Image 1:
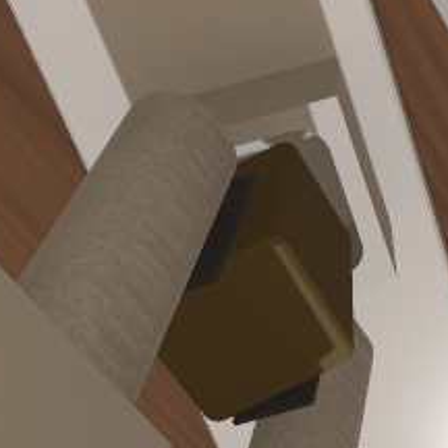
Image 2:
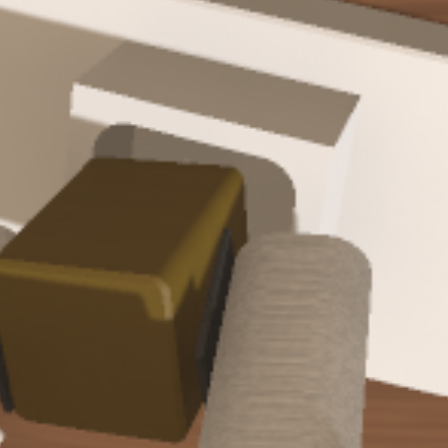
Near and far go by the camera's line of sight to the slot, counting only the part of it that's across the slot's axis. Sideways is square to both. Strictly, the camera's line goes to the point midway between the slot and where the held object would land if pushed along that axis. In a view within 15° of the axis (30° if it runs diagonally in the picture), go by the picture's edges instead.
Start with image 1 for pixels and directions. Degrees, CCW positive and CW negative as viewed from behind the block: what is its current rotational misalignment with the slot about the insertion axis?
10.9°
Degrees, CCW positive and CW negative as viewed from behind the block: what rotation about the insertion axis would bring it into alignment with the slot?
-10.9°
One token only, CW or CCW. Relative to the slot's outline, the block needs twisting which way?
CW
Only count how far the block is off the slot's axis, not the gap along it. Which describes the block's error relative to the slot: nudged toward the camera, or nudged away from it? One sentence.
It's nudged toward the camera.
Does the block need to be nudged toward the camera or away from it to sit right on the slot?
Away from it
